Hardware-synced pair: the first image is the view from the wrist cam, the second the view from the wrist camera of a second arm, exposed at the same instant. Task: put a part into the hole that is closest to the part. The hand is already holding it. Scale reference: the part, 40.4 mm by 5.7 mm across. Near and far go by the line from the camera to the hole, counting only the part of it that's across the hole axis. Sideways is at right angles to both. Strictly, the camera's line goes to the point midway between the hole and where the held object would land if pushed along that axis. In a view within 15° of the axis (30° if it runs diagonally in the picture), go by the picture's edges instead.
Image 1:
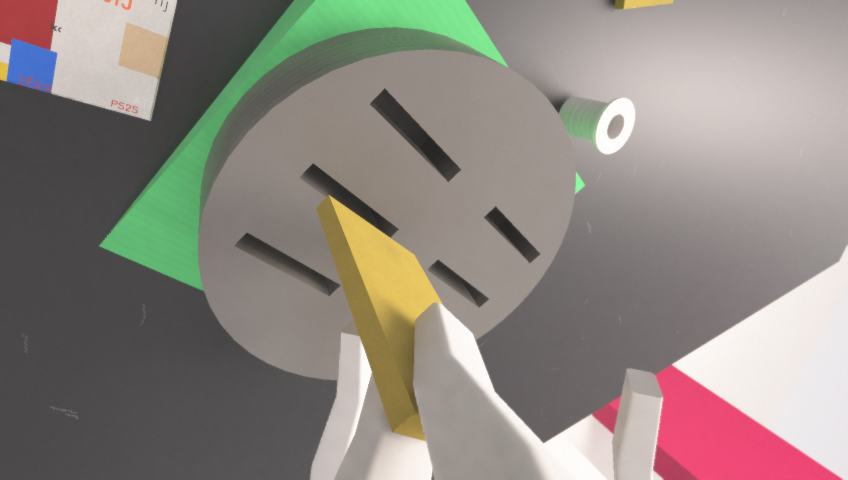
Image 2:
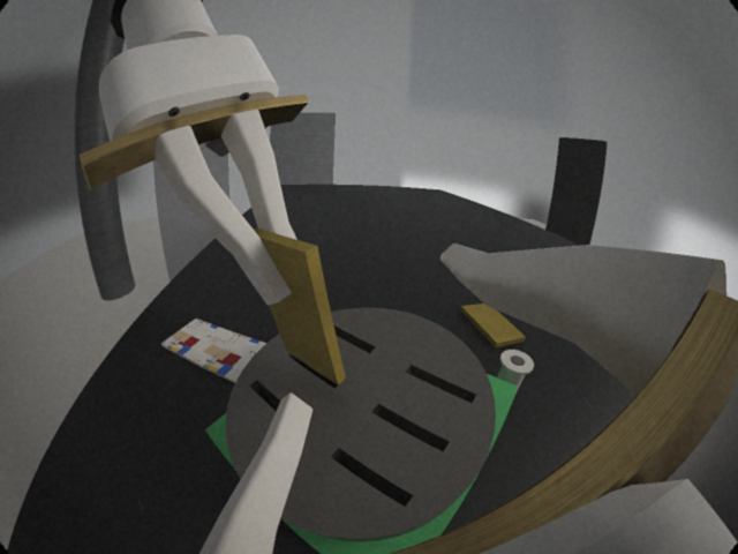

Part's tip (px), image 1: [369, 233]
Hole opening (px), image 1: [353, 205]
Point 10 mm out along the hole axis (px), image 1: [360, 221]
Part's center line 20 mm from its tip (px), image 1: [387, 271]
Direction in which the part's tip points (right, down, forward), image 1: [-0.36, -0.57, 0.74]
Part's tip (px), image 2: [314, 364]
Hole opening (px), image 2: [312, 367]
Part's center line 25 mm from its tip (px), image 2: [303, 331]
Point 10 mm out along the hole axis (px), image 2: [308, 356]
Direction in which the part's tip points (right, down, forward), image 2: [0.08, 0.83, 0.55]
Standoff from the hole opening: 9.4 mm
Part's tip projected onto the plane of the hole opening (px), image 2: [317, 374]
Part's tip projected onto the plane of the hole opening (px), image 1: [362, 217]
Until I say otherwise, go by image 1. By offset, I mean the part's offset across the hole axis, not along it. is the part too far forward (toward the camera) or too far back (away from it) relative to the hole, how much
too far back, 6.0 mm
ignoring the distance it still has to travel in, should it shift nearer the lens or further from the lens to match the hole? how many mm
nearer the lens, 6.0 mm
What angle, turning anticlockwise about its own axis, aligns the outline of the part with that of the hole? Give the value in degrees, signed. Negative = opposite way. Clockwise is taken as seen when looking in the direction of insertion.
-1
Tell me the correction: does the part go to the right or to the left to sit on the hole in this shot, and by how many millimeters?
To the left, 0.9 millimeters
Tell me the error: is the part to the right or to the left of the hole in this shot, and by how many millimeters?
To the right, 0.9 millimeters
